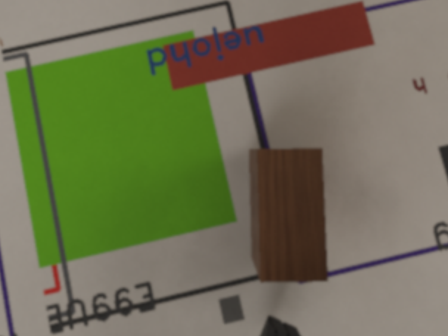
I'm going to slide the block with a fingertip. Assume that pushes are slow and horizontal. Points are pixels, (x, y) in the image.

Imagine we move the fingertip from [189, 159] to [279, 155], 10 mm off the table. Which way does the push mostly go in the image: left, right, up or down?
right

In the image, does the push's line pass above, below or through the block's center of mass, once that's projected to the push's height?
Above it

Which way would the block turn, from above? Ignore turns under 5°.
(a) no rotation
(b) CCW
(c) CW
c
